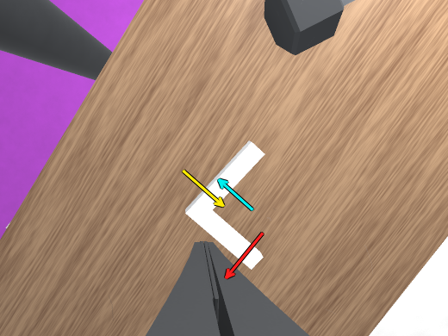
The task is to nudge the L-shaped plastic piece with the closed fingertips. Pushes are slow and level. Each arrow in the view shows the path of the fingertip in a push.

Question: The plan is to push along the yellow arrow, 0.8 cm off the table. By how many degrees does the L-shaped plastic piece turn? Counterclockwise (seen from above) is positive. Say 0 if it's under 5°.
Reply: 0
